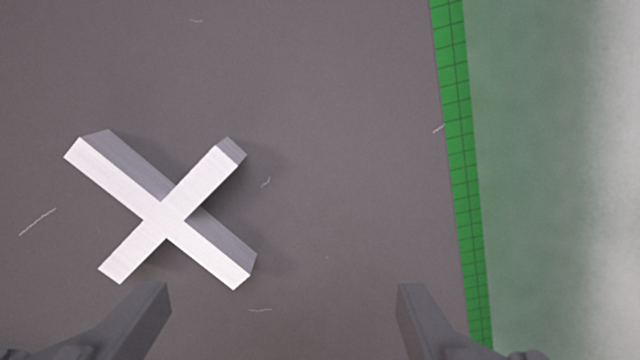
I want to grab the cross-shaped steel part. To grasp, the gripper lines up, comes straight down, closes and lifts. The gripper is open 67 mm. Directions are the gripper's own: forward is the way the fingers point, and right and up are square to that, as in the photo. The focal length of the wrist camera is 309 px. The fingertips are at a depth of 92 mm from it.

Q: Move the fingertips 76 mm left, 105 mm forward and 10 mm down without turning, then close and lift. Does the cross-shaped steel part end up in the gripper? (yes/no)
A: yes

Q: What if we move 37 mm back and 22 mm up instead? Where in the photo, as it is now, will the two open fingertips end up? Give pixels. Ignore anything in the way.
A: (42, 343) and (463, 345)

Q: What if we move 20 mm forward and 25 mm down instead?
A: (203, 313) and (377, 314)
